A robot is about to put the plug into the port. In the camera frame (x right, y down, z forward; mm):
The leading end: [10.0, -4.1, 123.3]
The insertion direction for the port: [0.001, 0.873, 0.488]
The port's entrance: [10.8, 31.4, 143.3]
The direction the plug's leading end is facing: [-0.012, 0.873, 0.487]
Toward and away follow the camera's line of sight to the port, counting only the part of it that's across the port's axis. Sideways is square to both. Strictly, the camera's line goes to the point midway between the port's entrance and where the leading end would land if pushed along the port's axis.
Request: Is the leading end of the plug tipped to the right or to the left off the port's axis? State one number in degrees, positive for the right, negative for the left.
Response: -0.8

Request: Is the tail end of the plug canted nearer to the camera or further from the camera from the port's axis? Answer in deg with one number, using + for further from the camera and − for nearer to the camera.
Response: +0.1

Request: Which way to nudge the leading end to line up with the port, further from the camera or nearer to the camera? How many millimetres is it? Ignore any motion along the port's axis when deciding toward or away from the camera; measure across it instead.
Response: Further, 0.2 mm

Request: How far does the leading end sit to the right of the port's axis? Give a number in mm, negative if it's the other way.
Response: -0.8
